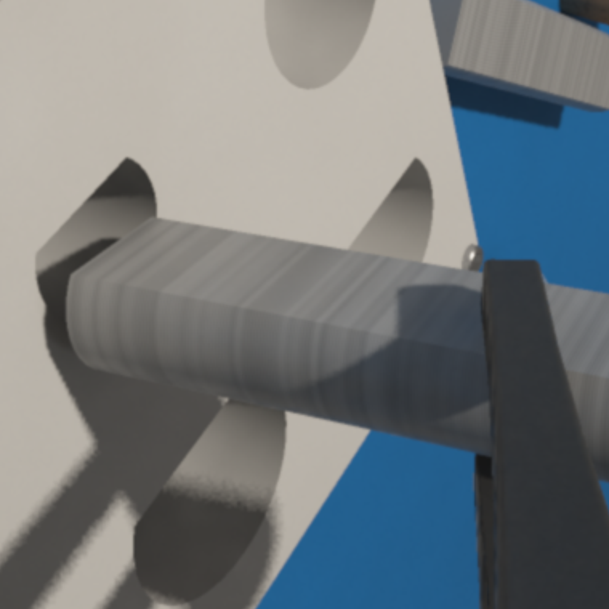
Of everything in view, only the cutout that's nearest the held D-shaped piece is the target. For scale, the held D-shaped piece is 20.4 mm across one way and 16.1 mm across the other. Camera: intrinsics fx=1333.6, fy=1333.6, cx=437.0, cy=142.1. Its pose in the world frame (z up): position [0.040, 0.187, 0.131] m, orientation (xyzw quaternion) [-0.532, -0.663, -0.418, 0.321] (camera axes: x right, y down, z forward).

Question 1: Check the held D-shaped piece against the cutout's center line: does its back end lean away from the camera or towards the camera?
Away

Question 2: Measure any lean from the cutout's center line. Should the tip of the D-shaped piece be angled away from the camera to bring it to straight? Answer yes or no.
yes

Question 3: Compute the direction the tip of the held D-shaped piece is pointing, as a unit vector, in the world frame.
[0.10, -0.09, -0.99]

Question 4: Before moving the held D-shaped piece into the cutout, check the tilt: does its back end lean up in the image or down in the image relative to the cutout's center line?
Up

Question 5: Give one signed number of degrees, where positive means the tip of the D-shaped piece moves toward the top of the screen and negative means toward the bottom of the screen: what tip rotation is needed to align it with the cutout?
7

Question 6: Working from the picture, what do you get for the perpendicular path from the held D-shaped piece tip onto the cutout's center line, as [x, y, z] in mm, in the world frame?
[-5.2, -1.8, 0.0]

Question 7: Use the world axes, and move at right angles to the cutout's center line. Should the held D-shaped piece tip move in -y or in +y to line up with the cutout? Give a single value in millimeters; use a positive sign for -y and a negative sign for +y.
1.8

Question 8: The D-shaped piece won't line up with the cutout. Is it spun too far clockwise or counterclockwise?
It's spun 21° too far clockwise.

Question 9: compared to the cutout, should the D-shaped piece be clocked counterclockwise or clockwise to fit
counterclockwise

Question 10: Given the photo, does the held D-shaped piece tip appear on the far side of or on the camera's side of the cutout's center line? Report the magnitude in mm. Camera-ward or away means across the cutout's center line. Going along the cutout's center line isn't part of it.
Far side, 2.8 mm

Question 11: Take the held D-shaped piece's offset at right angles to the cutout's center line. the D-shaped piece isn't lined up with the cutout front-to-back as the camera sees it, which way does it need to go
forward, toward the camera

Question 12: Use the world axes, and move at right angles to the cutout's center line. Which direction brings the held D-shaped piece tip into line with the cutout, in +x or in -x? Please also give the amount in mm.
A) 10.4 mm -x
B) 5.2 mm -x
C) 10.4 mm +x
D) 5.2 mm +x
B
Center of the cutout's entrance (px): [99, 239]
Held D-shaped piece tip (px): [118, 287]
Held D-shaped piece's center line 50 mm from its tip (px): [502, 361]
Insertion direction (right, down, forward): [-0.87, -0.21, 0.44]
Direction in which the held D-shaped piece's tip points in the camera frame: [-0.92, -0.12, 0.36]
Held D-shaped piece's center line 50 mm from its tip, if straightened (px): [478, 410]
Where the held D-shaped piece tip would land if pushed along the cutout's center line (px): [99, 280]
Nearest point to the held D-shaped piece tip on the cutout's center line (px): [118, 245]
